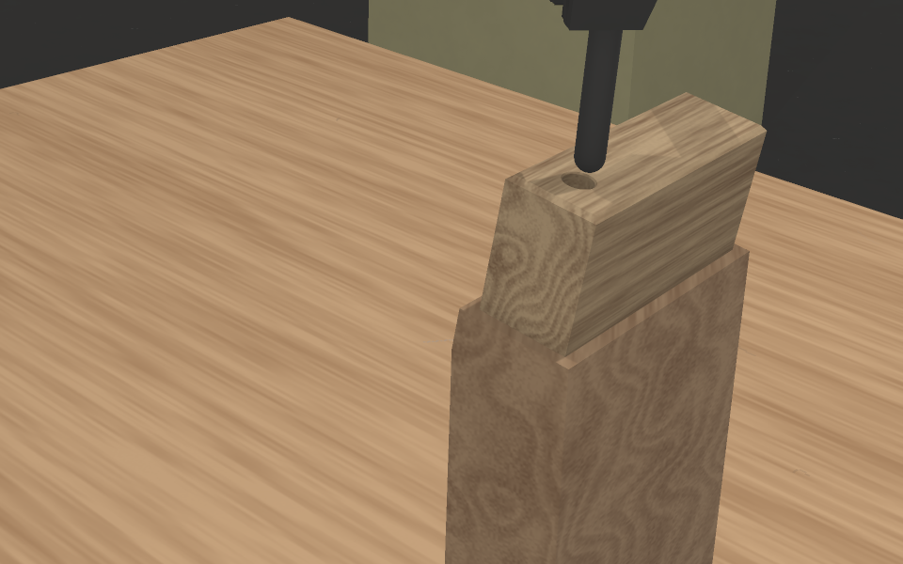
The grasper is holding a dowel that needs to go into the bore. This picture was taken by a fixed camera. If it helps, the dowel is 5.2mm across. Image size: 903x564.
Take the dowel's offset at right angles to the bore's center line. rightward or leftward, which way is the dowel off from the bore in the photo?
rightward
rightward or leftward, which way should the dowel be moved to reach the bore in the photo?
leftward
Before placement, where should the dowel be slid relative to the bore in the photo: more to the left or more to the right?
It should be slid more to the left.
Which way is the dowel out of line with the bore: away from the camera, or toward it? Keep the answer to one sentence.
It is out of line away from the camera.
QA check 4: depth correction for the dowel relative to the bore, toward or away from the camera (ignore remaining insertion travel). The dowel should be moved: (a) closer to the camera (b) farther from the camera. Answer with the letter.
a
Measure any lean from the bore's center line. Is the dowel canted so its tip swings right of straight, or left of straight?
Right
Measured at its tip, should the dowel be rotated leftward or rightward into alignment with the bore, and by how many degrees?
Leftward, 5°
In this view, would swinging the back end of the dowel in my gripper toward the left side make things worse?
Yes
